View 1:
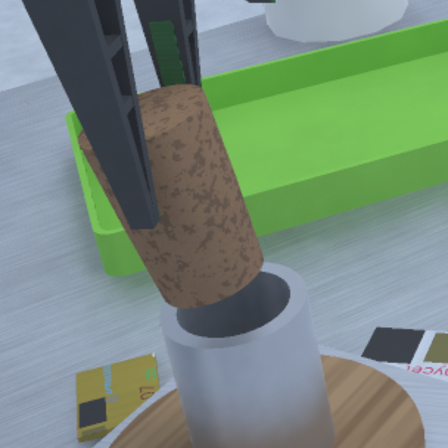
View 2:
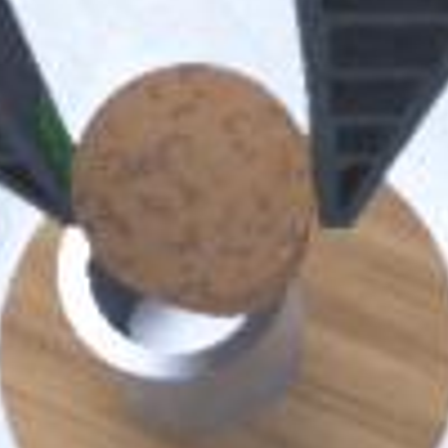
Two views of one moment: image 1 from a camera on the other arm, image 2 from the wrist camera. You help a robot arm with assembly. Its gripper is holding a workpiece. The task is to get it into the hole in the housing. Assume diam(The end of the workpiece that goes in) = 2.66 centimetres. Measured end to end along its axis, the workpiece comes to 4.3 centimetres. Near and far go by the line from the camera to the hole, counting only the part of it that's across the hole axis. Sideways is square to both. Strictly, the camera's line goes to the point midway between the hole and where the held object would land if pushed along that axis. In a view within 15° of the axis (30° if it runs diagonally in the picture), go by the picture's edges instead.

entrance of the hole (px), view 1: (233, 302)
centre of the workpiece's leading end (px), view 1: (213, 275)
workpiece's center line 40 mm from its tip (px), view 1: (146, 126)
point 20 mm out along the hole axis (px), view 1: (217, 233)
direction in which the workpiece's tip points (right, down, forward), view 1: [0.25, 0.87, 0.43]
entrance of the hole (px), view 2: (175, 265)
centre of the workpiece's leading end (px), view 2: (223, 234)
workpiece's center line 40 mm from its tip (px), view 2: (194, 186)
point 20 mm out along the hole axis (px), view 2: (157, 224)
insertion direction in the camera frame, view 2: [0.00, 0.23, 0.97]
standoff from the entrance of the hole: 14 mm
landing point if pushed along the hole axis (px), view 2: (232, 263)
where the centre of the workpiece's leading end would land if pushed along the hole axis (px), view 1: (225, 324)

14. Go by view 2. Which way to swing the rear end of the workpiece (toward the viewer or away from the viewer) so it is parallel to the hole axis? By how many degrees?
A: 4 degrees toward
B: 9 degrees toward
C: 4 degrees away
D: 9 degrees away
D

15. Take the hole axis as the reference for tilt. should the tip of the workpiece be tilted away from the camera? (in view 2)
no

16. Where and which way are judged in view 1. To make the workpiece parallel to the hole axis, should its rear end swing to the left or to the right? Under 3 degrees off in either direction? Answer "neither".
right
